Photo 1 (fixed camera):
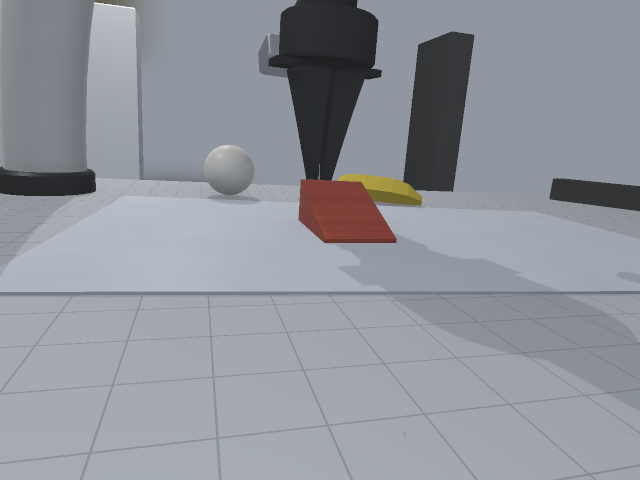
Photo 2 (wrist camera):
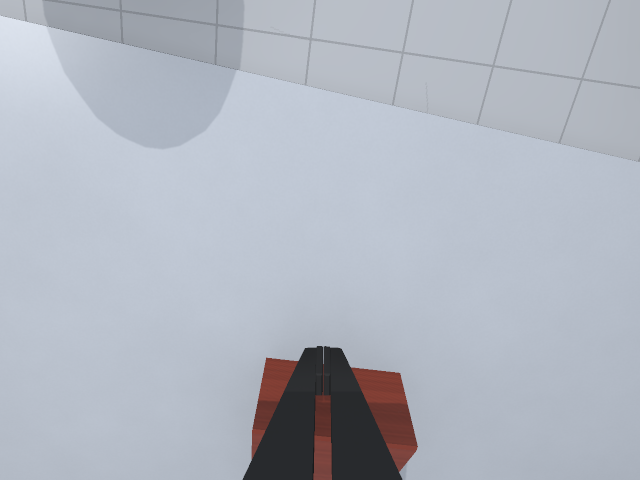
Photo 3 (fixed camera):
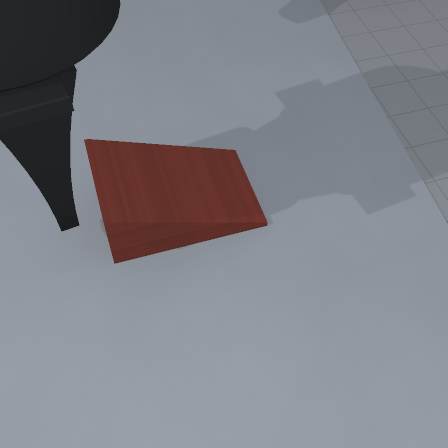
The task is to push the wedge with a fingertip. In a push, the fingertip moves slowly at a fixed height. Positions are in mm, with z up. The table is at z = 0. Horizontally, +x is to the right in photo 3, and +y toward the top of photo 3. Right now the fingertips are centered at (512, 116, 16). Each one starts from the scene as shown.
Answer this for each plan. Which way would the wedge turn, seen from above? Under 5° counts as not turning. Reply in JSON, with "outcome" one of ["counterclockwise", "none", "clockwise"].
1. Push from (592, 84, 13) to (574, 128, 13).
{"outcome": "counterclockwise"}
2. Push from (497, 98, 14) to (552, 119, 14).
{"outcome": "counterclockwise"}
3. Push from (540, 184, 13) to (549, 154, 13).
{"outcome": "none"}
